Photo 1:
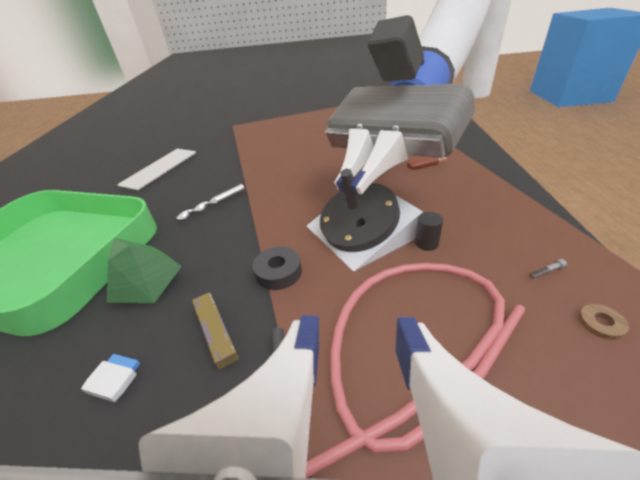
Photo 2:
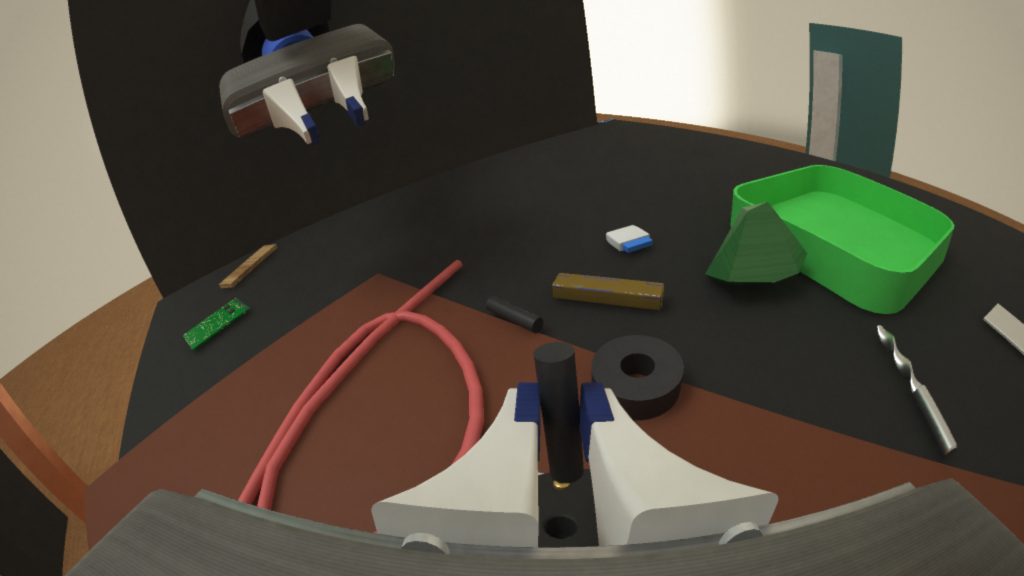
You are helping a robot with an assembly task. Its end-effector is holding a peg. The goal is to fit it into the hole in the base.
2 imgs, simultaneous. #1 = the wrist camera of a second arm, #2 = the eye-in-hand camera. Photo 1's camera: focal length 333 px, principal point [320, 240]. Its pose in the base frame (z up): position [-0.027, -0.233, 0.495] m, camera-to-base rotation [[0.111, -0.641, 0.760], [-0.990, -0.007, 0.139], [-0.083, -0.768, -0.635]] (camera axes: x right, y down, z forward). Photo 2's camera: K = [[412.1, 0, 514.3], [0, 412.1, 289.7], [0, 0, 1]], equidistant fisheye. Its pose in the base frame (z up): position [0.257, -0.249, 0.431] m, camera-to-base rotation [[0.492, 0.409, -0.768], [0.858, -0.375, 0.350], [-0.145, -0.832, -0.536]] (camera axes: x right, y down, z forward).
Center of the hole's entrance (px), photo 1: [360, 222]
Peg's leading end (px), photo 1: [352, 206]
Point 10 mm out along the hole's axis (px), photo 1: [356, 215]
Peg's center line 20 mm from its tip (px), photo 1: [349, 188]
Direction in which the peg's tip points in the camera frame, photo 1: [0.21, 0.63, 0.75]
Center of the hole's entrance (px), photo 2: [560, 525]
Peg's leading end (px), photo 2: [566, 471]
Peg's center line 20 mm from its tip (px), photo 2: [560, 412]
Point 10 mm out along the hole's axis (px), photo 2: [562, 501]
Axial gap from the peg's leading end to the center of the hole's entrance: 21.4 mm
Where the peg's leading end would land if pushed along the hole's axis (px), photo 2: [562, 527]
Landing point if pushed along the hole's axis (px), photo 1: [360, 221]

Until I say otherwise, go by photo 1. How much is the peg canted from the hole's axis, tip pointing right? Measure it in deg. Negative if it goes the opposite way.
-10.1

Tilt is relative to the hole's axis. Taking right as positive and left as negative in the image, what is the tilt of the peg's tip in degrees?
-10.1°

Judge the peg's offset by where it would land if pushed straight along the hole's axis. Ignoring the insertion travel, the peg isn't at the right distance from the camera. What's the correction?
Bring it closer to the camera.

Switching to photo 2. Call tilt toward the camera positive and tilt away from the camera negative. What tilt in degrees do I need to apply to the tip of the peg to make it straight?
+7.6°
